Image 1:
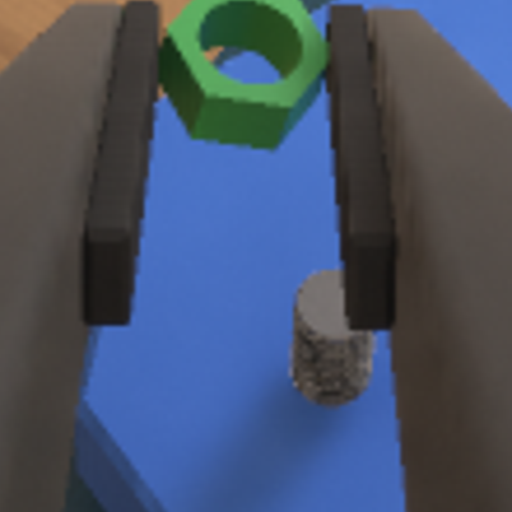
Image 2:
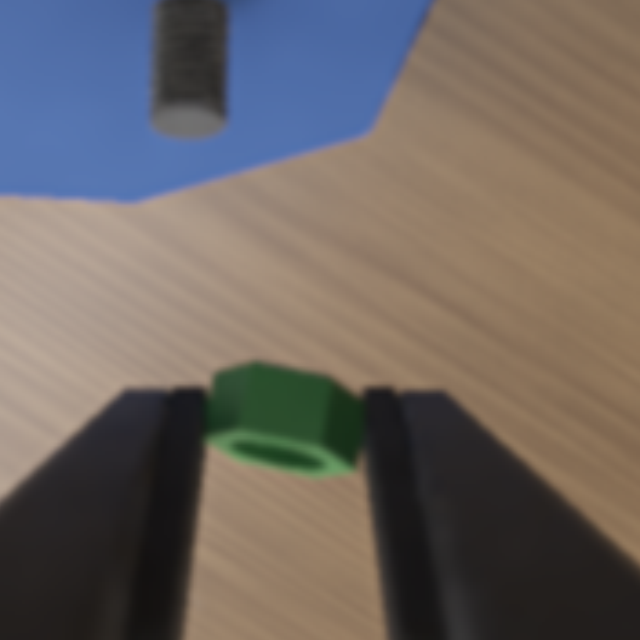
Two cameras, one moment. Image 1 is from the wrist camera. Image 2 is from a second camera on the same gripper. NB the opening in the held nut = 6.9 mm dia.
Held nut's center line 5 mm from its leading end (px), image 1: x=250, y=42
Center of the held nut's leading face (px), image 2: x=291, y=384
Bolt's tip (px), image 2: x=188, y=124
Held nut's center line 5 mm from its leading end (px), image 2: x=277, y=454
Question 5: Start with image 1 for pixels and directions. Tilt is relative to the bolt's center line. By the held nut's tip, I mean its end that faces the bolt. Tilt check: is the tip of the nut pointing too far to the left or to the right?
left
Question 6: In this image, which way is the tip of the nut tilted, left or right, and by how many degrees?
Left, 11 degrees
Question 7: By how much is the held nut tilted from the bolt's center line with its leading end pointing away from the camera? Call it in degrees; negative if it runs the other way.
-1
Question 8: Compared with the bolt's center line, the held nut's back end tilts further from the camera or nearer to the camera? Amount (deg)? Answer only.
1° further
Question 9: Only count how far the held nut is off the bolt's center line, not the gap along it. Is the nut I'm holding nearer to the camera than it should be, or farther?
It's farther than it should be.
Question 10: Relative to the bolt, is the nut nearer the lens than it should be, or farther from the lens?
Farther
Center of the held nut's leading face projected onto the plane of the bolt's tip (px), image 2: x=289, y=155
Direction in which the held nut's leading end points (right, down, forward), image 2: [0.21, -0.89, 0.41]
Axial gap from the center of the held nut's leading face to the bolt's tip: 17.5 mm
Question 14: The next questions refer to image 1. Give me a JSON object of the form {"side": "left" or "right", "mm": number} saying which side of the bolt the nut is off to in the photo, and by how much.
{"side": "left", "mm": 7.5}
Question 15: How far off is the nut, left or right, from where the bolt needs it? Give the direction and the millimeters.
7.5 mm left
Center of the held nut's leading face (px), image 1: x=234, y=88
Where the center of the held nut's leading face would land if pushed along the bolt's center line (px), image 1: x=232, y=234
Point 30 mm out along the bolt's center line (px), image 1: x=355, y=41
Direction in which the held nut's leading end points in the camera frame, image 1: [-0.22, 0.68, 0.70]
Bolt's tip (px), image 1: x=335, y=302
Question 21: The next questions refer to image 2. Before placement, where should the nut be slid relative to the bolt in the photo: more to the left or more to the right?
It should be slid more to the left.
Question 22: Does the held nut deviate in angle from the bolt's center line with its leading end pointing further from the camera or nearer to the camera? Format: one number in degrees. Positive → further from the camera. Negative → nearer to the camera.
-1
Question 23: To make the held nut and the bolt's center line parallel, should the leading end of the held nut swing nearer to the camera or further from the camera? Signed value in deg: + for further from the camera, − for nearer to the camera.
1
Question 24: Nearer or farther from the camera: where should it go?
nearer
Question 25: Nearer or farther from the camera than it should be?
farther
